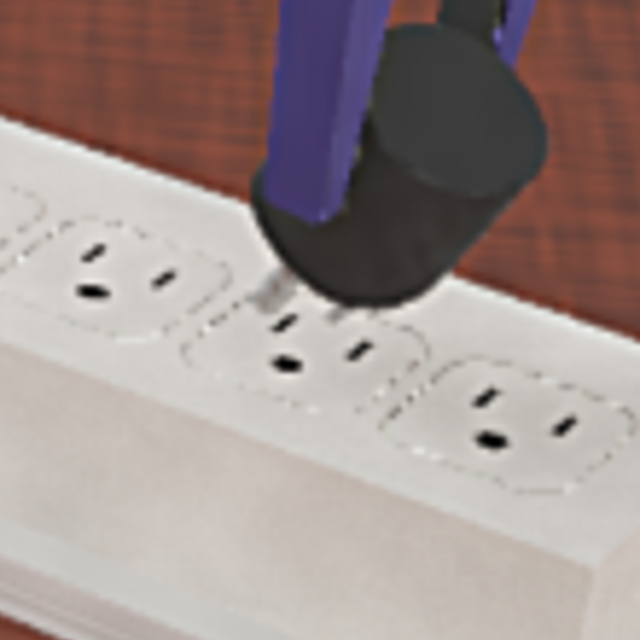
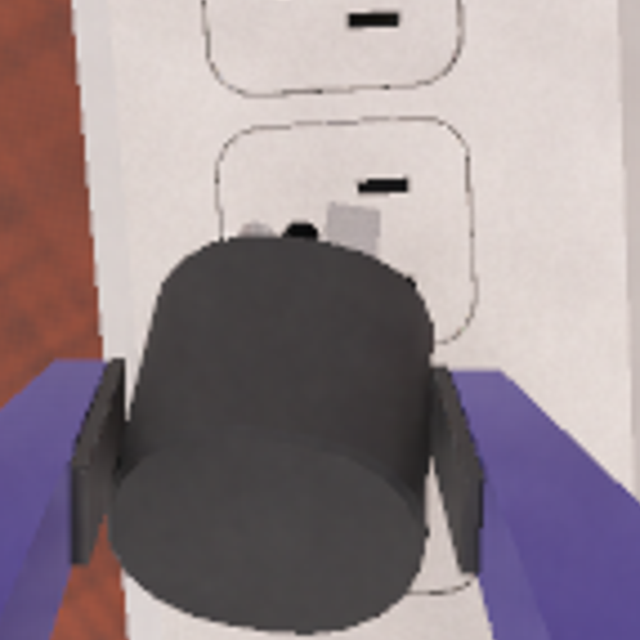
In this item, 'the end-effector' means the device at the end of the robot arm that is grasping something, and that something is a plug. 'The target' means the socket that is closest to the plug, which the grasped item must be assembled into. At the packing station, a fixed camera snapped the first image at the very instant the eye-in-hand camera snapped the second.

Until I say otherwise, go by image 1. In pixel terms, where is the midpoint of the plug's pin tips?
(289, 293)

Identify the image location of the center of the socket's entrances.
(305, 349)

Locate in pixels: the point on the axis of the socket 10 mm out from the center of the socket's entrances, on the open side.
(314, 292)

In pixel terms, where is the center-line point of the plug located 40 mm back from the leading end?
(425, 135)

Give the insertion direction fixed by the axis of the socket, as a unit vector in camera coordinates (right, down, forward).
[-0.01, 0.86, 0.52]

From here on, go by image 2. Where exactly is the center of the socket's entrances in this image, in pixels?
(346, 237)

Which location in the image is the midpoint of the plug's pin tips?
(305, 242)

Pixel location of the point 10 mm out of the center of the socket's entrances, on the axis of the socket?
(346, 251)

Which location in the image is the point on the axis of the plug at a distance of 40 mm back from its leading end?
(271, 486)

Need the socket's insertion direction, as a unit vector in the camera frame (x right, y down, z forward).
[0.05, -0.17, 0.98]

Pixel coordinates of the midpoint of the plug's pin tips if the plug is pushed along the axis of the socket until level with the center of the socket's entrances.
(306, 227)

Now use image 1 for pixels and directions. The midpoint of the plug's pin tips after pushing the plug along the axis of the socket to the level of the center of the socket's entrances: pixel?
(279, 358)

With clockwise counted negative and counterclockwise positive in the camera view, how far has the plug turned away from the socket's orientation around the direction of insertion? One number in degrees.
-13°

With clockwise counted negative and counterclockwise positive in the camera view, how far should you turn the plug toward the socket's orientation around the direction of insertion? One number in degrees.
+13°

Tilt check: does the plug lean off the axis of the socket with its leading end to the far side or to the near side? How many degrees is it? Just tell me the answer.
Far side, 18 degrees

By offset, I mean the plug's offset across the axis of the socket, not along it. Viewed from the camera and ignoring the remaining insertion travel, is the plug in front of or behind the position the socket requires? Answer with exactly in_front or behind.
in_front

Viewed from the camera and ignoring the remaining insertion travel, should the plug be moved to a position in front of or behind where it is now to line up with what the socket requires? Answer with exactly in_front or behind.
behind

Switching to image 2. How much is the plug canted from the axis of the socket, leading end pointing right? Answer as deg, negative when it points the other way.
+4

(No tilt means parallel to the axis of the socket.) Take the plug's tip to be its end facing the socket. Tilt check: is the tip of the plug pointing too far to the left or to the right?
right

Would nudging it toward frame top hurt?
Yes
